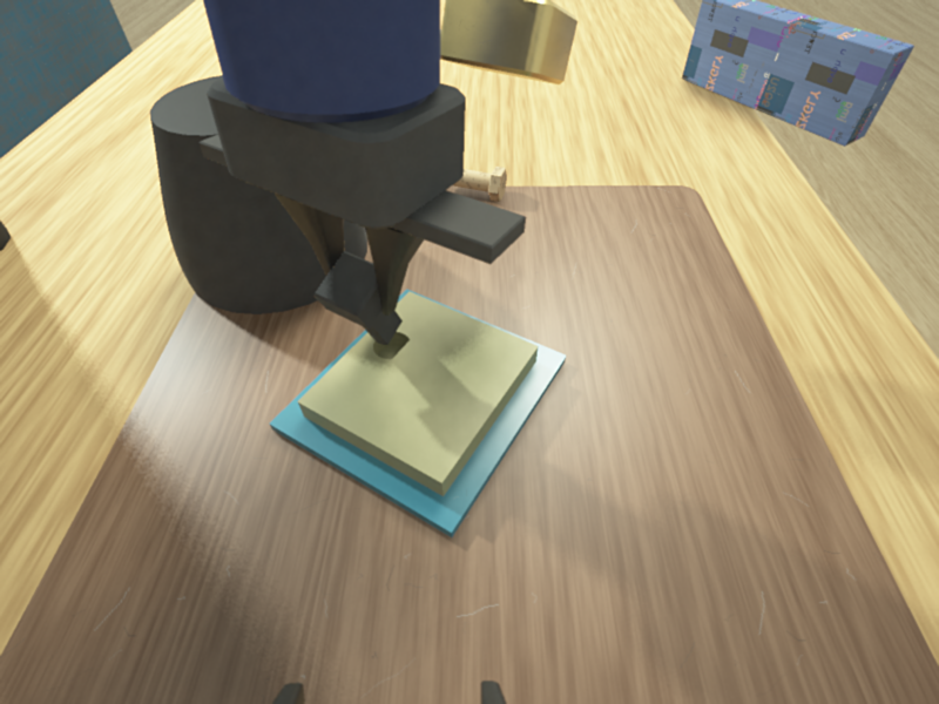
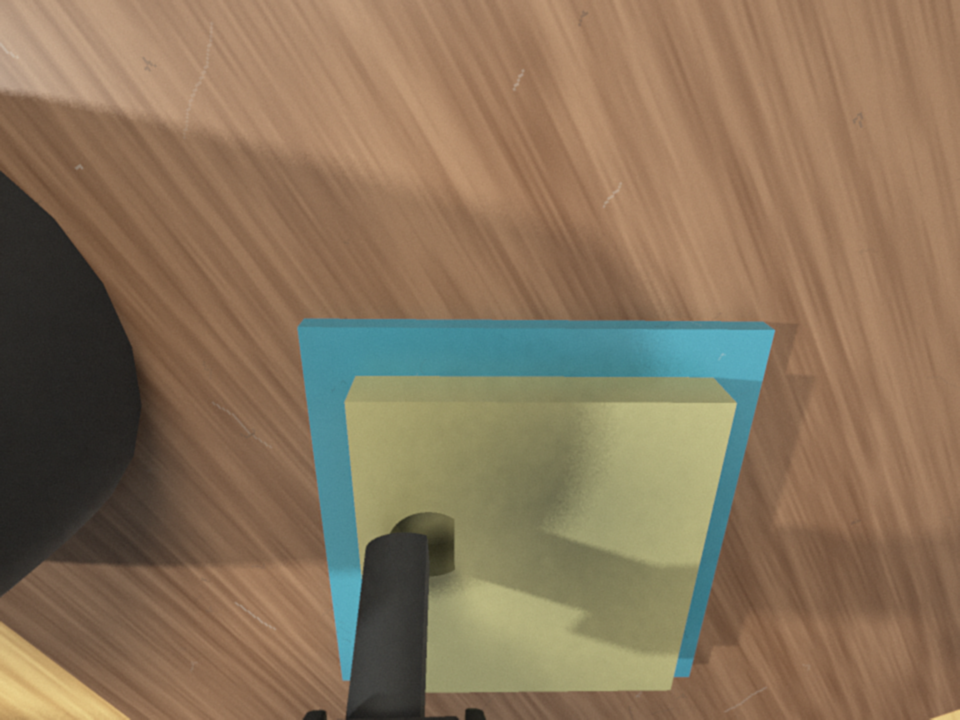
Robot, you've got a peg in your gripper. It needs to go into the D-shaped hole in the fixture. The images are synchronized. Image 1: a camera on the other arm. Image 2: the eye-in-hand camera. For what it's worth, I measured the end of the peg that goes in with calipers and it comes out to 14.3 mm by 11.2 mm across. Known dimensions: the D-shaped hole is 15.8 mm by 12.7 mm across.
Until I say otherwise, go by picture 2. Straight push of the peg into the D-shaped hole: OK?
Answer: No. Tilt the peg's back end 4° left and 21° closer to the camera, pivoting on its tip. Shift the peg 4.2 mm right and 2.6 mm farther from the camera. Then guide it straight in.
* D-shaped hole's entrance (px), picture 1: [392, 345]
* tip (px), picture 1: [387, 329]
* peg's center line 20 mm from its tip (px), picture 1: [370, 307]
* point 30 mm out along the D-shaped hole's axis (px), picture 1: [382, 291]
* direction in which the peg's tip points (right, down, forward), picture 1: [0.18, 0.38, 0.90]
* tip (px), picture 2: [405, 551]
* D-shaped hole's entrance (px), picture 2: [429, 545]
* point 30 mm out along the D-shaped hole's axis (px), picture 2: [415, 697]
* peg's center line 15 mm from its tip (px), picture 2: [399, 640]
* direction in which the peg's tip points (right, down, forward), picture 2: [-0.03, -0.71, 0.70]
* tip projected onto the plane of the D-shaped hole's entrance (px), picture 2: [408, 532]
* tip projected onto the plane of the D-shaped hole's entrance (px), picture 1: [389, 337]
